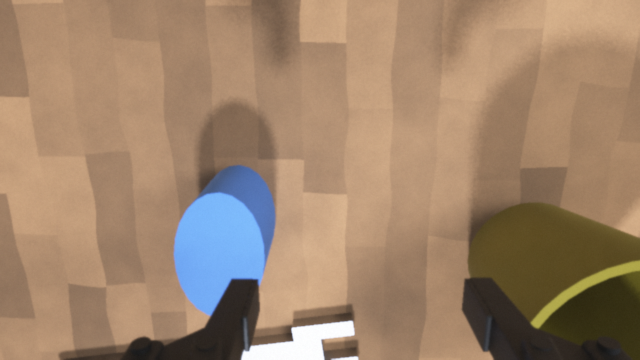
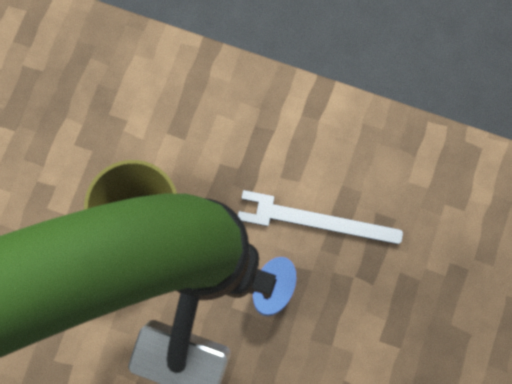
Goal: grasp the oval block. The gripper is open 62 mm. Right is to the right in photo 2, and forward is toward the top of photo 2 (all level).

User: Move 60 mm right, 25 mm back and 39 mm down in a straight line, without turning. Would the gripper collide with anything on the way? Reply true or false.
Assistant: false
